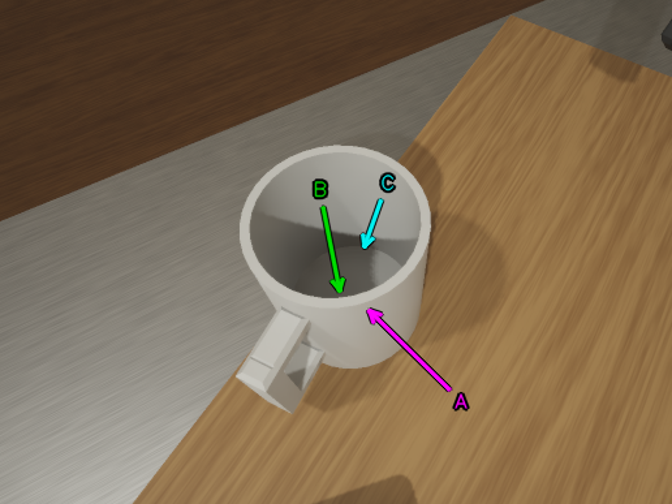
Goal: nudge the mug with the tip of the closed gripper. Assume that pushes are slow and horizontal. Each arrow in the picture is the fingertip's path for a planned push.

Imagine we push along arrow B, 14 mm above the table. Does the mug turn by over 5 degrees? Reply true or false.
false
